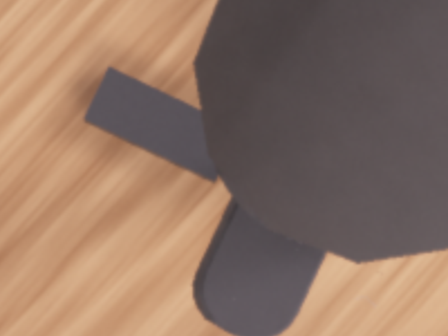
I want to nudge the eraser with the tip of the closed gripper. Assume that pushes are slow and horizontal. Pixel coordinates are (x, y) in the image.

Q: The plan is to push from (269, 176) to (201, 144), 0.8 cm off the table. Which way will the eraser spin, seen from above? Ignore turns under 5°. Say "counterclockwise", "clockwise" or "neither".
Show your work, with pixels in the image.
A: In the image, it goes mostly left.
The center of mass is at (162, 125).
The push's line passes through the center of mass.
Pushing left, through the center of mass, slides it with almost no turn.
Answer: neither
